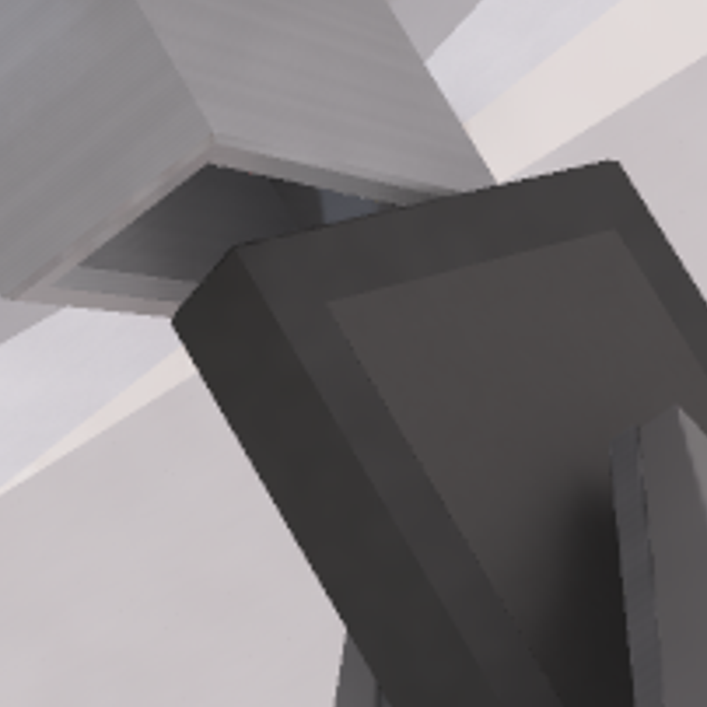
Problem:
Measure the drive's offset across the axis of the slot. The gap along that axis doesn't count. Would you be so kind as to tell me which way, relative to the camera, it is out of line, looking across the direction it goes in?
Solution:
Away from the camera

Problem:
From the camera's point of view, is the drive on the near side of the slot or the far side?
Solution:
The far side.

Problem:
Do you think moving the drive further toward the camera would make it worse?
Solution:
No

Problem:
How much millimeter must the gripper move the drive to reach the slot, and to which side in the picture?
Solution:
6.8 mm to the left
